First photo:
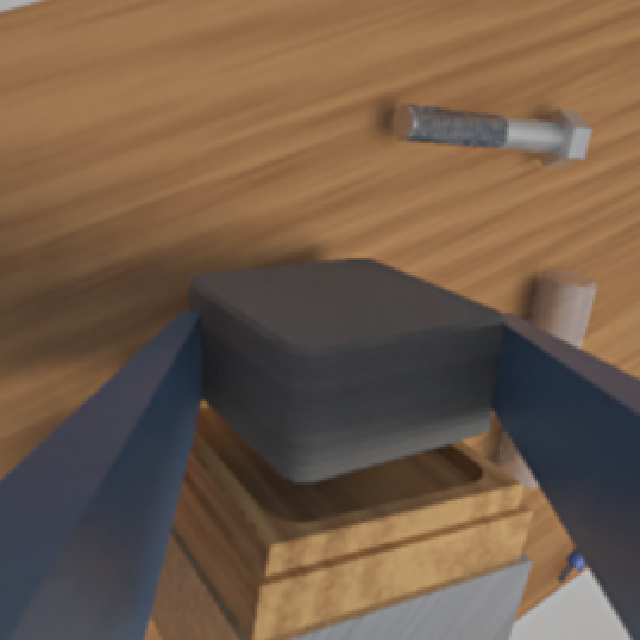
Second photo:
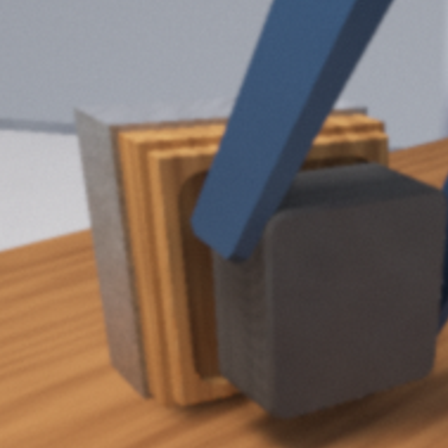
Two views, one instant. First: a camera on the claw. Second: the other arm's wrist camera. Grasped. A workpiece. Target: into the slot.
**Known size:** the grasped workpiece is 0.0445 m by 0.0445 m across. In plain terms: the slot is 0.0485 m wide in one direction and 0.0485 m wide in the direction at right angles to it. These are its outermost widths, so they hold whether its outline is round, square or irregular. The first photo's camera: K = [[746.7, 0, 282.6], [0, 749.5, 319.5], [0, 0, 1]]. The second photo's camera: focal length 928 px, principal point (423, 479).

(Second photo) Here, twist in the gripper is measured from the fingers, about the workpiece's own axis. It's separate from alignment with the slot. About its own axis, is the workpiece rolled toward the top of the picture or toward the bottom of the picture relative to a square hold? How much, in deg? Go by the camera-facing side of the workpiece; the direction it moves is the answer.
down, 30°

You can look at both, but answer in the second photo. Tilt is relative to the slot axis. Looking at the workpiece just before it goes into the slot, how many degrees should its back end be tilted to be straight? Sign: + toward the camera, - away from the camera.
+5°

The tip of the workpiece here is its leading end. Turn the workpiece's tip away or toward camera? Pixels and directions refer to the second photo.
away
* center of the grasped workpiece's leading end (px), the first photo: (332, 407)
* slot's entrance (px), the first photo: (323, 434)
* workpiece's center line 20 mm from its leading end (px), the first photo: (339, 309)
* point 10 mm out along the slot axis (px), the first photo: (331, 389)
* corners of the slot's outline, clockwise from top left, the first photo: (165, 395), (353, 372), (497, 477), (279, 529)
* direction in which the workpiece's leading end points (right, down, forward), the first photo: [-0.04, 0.94, 0.33]
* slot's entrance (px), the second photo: (286, 271)
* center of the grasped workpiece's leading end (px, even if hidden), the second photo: (302, 271)
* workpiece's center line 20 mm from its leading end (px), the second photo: (353, 301)
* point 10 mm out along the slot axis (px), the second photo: (307, 283)
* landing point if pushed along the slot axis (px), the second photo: (287, 263)
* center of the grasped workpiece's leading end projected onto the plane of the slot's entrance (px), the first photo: (326, 439)
